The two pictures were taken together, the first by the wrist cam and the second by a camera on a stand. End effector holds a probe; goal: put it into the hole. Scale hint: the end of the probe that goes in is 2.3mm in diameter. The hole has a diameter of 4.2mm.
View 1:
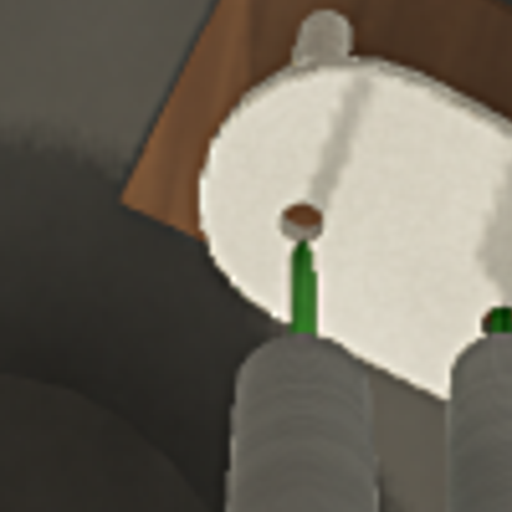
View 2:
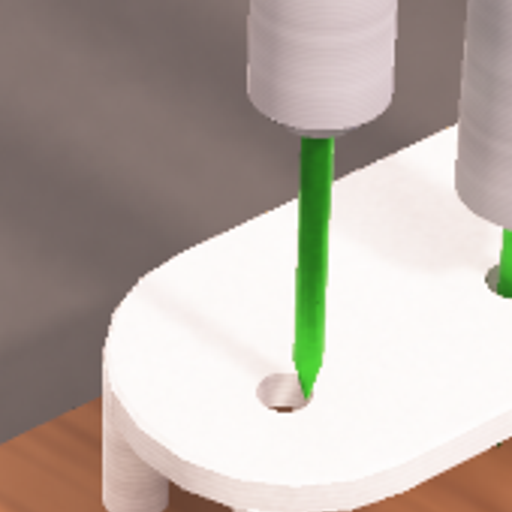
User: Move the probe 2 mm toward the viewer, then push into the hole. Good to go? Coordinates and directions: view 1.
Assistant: Not yet. Tilt the probe's rear end 5° to the left and 4° away from the viewer, pivoting on its tip. Then make that move, and push it straight in.
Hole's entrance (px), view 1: [301, 223]
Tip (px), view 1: [302, 240]
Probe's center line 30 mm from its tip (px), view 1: [302, 419]
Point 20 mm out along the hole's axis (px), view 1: [277, 340]
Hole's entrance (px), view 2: [284, 392]
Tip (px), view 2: [306, 397]
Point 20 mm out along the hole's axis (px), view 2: [294, 179]
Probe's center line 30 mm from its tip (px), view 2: [321, 42]
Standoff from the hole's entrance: 0 mm
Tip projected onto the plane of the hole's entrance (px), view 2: [306, 398]
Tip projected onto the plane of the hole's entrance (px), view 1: [303, 239]

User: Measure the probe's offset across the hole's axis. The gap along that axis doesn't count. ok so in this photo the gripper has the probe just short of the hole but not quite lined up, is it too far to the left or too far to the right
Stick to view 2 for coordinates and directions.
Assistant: too far to the right

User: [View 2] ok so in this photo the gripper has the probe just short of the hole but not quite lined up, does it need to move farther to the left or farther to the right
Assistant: farther to the left
